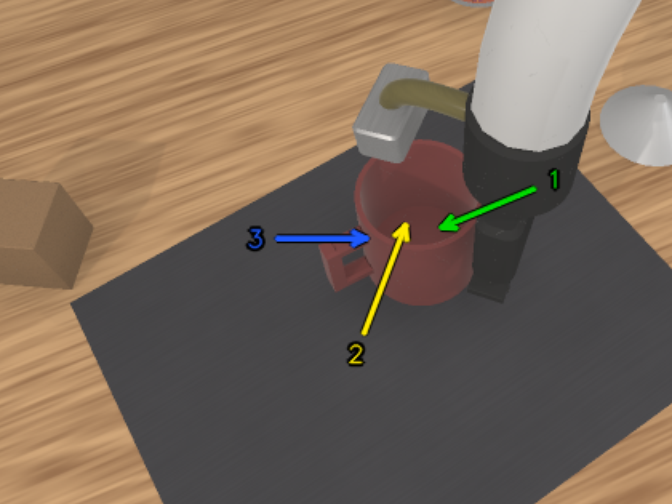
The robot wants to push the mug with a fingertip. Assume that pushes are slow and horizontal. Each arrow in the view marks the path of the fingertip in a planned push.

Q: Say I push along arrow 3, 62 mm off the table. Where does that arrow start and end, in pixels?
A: From (277, 238) to (365, 238)

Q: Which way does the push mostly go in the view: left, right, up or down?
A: right

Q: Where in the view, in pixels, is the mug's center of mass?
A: (412, 233)

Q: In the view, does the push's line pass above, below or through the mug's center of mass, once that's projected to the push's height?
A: Below it

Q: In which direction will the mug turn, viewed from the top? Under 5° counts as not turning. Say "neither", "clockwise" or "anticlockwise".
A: anticlockwise
